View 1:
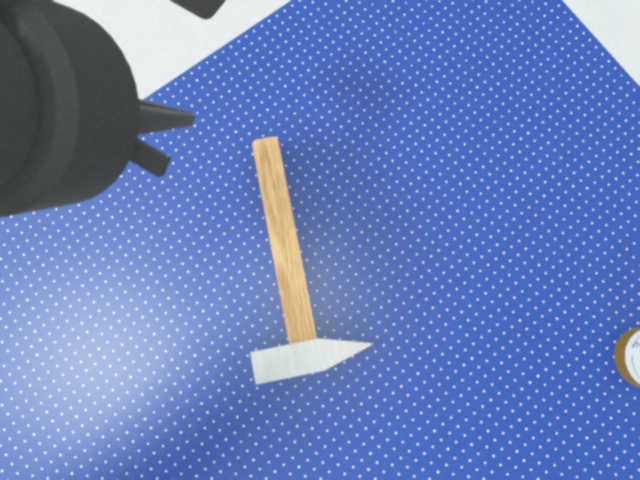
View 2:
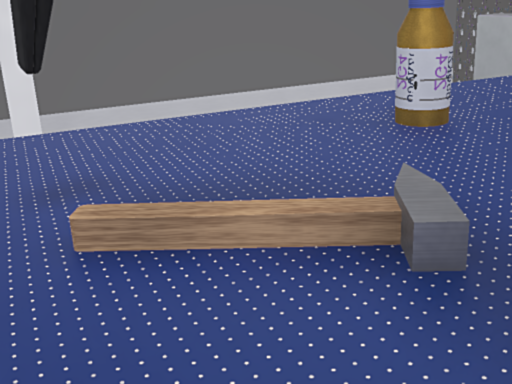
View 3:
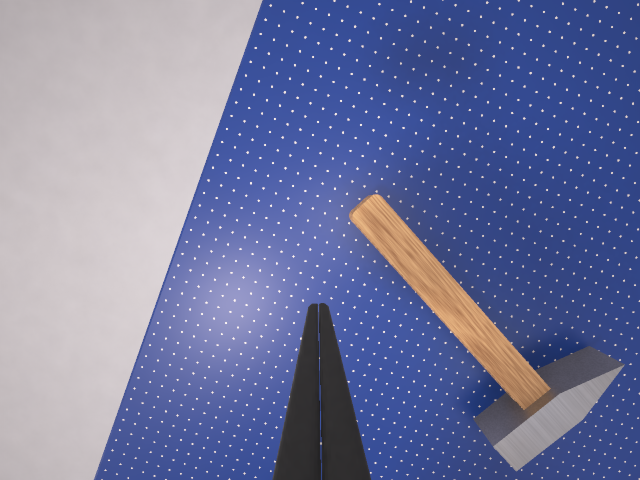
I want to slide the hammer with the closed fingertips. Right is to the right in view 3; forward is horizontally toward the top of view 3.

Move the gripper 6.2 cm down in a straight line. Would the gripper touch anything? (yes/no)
no
